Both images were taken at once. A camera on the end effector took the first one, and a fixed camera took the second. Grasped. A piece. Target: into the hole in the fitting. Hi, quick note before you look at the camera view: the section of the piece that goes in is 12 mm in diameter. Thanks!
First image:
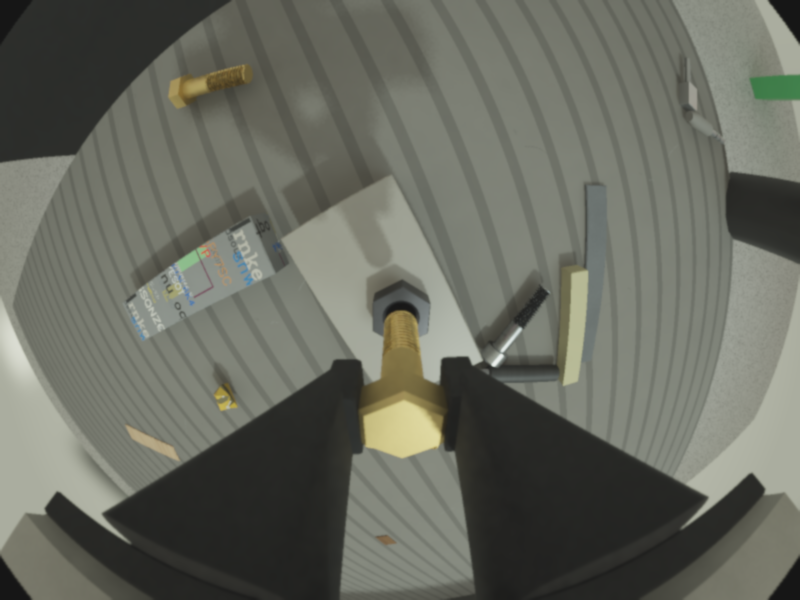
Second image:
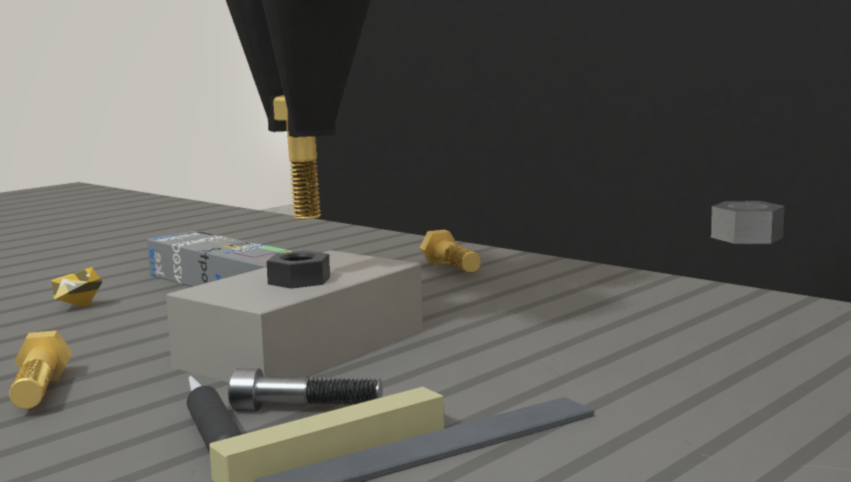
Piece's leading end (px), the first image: (400, 324)
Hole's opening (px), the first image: (401, 318)
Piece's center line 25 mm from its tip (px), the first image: (401, 364)
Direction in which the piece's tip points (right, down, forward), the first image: [-0.01, -0.38, 0.93]
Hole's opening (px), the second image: (298, 256)
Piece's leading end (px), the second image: (307, 216)
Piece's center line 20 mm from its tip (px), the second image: (303, 170)
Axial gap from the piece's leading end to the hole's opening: 16.8 mm
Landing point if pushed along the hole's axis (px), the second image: (308, 255)
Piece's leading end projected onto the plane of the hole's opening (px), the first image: (400, 307)
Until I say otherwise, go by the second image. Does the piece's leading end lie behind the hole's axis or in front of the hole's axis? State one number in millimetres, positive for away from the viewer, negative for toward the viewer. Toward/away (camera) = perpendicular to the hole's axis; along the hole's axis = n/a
1.8
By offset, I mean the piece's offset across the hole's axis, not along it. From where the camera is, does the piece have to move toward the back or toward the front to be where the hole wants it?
front
